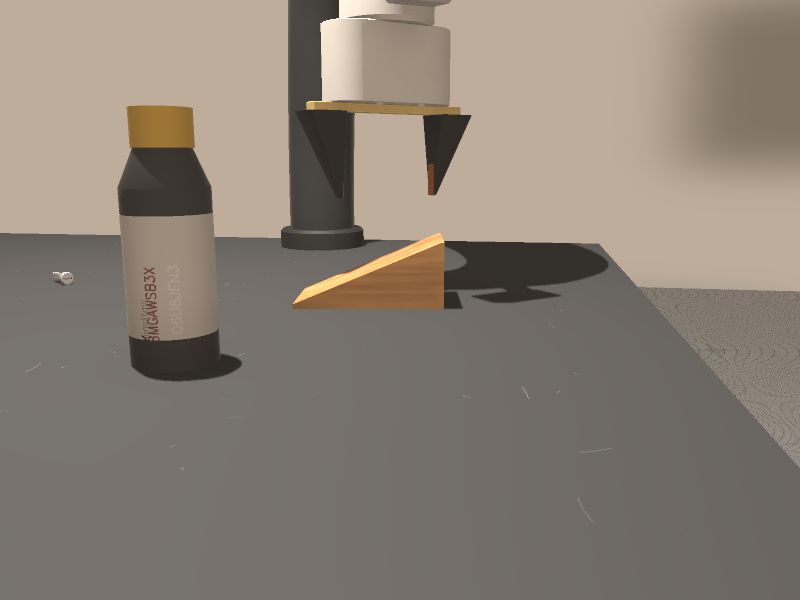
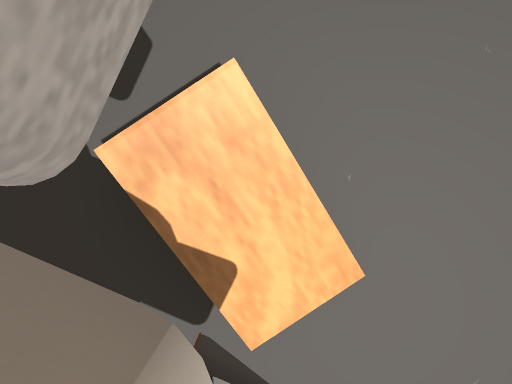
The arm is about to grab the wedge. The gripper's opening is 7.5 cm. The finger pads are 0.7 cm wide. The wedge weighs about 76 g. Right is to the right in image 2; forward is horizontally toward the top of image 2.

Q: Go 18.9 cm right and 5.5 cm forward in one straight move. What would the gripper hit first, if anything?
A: The bottle
